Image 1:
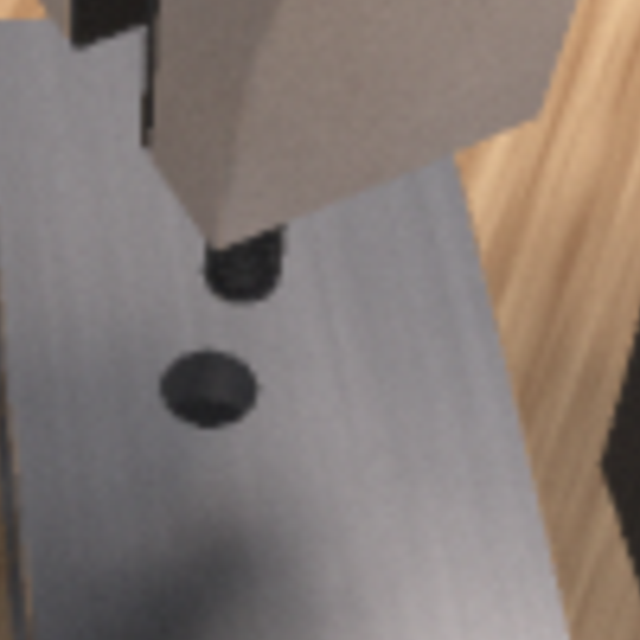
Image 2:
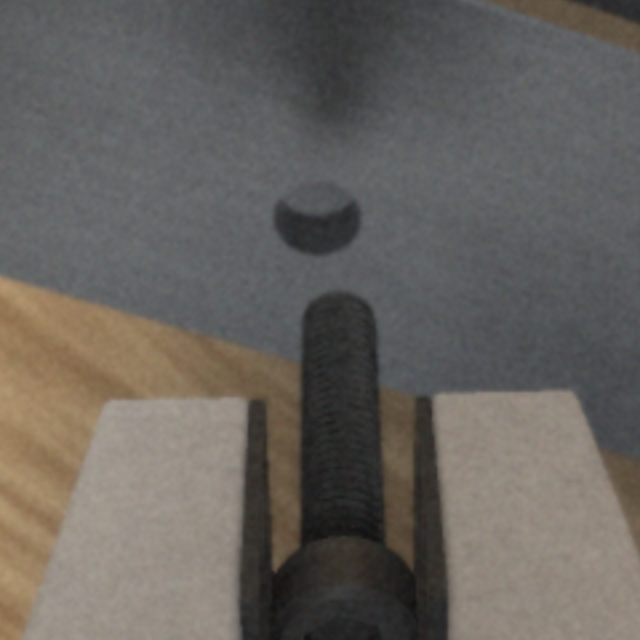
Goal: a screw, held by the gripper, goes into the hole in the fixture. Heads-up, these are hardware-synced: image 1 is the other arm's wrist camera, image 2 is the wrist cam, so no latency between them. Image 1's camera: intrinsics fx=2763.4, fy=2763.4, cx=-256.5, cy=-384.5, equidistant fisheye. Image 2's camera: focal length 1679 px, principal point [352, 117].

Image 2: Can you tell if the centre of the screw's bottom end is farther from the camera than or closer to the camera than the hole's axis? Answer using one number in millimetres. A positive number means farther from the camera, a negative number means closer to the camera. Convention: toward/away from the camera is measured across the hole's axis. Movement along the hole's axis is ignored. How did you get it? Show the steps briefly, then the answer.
Image 2: tip at [338, 319], hole at [317, 219]
Image 1: tip at [241, 275], hole at [209, 388]
Let g be the gap along the axis, d the offset away from image 2's camera, and s the offset to the right in image 2
s ≈ 1.4 mm
In image 2 it looks 6.6 mm out along the axis: 0.55 g + 0.84 d - 0.01 s = 6.6
In image 1 it looks 7.2 mm out along the axis: 0.6 g - 0.43 d - 0.68 s = 7.2
Solving: g = 13.1 mm, d = -0.7 mm
So: -0.7

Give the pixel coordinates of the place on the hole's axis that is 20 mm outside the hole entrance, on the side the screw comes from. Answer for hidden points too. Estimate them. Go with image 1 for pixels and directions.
[227, 192]

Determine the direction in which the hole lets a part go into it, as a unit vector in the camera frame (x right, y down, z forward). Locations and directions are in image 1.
[0.07, 0.79, 0.61]

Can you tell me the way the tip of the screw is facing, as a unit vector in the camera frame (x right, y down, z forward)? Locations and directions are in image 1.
[0.07, 0.79, 0.61]

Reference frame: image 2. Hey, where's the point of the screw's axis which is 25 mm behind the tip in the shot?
[344, 603]

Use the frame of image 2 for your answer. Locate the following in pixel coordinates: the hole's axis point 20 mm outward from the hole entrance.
[318, 395]

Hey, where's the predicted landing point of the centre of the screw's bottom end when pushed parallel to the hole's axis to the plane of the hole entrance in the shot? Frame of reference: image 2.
[336, 210]

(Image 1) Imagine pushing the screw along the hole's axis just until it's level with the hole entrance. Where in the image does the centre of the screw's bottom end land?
[228, 399]
